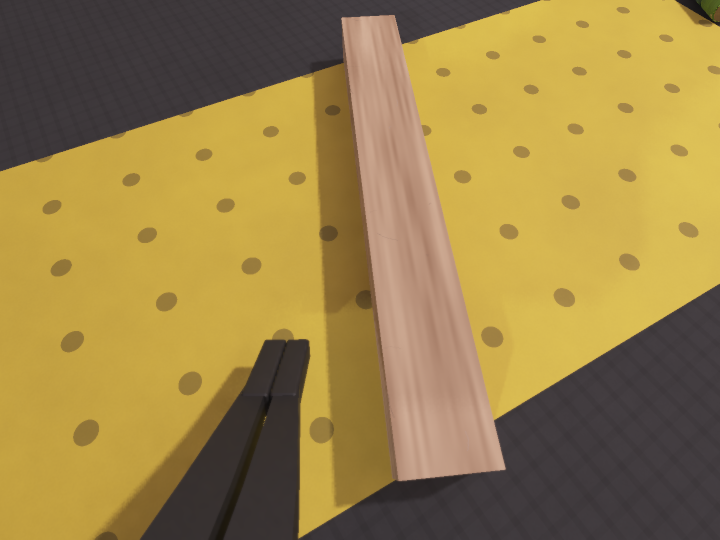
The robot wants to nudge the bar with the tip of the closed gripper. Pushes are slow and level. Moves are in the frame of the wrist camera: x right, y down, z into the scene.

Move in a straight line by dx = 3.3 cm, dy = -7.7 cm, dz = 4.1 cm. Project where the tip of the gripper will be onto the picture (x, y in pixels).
(373, 167)

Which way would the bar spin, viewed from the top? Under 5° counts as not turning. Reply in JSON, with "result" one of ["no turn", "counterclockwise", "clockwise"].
{"result": "no turn"}

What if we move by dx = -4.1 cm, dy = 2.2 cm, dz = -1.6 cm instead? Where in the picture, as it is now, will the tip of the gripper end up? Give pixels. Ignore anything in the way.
(148, 427)
